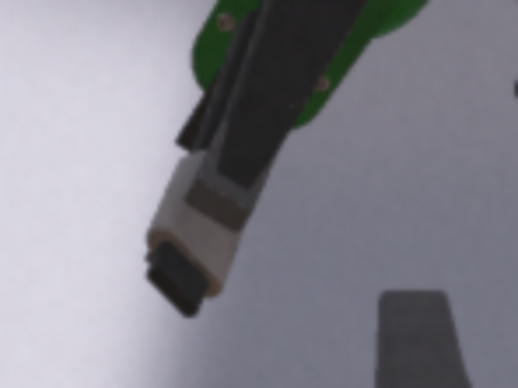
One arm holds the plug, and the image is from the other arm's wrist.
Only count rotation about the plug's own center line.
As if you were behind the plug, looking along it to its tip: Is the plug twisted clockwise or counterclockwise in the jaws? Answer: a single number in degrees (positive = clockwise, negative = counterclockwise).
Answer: -22
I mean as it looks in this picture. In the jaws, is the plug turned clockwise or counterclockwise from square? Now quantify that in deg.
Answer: 22 degrees clockwise
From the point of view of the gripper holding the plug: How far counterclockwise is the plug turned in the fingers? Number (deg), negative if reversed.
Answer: 22
